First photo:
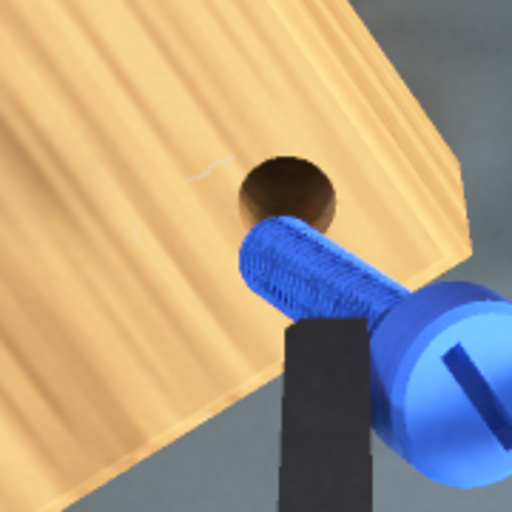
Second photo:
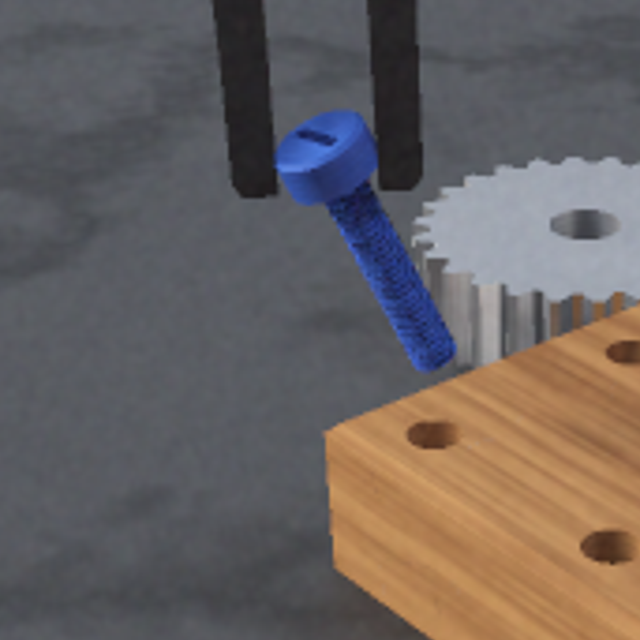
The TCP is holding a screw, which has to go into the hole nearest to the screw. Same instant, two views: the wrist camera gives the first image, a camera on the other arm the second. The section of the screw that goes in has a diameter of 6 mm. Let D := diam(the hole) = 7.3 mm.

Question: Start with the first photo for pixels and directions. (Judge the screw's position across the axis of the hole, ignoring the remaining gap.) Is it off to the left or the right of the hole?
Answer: left
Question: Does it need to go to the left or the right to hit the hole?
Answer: right
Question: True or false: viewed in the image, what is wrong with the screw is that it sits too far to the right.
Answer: False
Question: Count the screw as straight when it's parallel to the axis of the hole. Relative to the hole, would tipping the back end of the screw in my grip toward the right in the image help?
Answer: No
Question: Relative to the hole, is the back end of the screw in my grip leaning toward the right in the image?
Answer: Yes
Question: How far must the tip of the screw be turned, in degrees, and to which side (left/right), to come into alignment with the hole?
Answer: 22.6 degrees, right
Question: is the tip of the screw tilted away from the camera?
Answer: yes
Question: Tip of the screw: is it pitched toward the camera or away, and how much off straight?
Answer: Away, 6.1°
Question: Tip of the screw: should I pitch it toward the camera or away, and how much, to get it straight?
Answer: Toward, 6.1°
